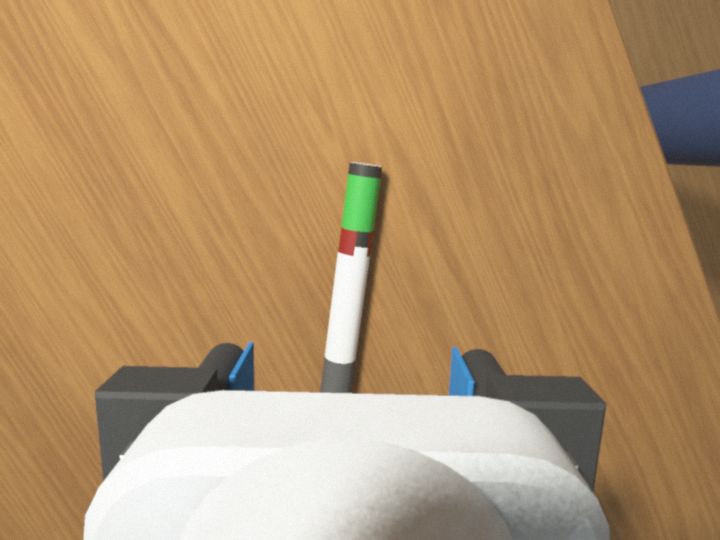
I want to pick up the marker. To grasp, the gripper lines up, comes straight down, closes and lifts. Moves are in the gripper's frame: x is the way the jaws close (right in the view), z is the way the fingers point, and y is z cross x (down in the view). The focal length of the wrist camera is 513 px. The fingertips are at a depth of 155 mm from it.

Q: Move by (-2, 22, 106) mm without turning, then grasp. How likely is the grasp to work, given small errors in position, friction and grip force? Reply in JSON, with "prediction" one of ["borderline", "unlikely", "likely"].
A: {"prediction": "borderline"}

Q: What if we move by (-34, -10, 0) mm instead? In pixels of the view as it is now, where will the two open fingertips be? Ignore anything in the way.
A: (138, 338) and (337, 343)

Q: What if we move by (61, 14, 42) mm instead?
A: (434, 364) and (585, 368)

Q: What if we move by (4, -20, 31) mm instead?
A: (280, 283) and (448, 287)

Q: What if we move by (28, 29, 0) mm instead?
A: (346, 461) and (532, 465)

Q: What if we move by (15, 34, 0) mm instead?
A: (303, 474) and (489, 478)

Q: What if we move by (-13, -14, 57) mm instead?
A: (249, 281) and (396, 284)

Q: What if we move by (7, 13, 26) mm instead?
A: (290, 376) and (455, 380)

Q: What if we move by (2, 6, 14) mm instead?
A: (270, 372) and (448, 376)
